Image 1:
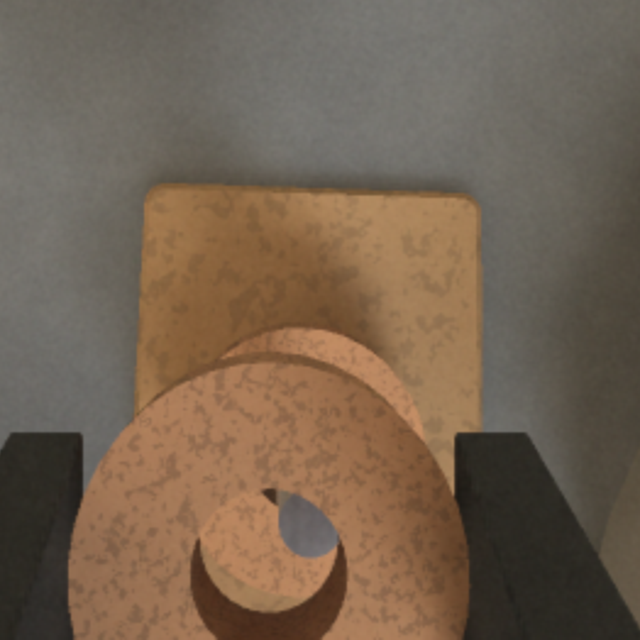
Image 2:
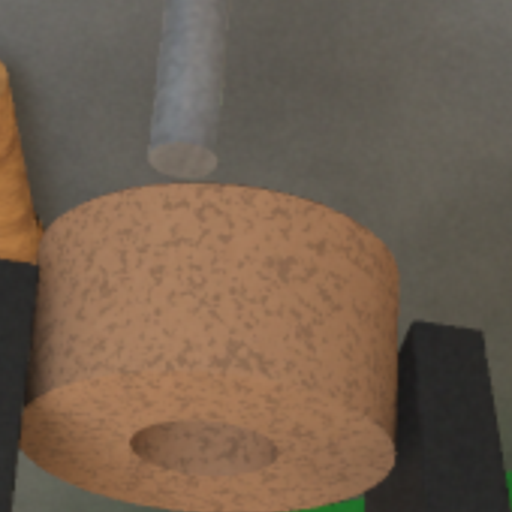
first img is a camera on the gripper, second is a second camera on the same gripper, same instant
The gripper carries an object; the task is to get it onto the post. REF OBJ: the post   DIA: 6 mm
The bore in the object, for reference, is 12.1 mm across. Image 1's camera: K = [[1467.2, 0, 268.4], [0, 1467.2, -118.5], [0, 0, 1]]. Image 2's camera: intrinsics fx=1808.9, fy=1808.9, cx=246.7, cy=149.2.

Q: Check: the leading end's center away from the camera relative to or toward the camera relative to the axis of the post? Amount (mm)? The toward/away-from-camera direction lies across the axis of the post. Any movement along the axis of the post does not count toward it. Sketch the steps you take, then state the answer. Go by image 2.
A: Leading end at (218, 270), post at (183, 160)
Gap along the axis ≈ 9.8 mm
Pushed straight on, it lands at (225, 170)
Its miss has a component of 6.9 px away from the camera
Scale that way ≈ 5.84 px/mm
Offset = 6.9 / 5.84 = 1.2 mm
Final answer: 1.2 mm away
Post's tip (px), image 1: (310, 523)
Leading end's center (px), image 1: (268, 536)
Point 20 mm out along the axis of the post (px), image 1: (317, 568)
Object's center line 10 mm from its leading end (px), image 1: (268, 558)
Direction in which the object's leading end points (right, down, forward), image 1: [0.00, 0.25, 0.97]
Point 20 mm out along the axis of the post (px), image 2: (164, 370)
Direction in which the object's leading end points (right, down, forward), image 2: [0.06, -0.86, 0.51]
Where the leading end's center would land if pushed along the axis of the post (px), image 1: (268, 516)
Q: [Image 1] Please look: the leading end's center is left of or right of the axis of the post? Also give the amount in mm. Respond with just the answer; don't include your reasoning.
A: 3.9 mm left
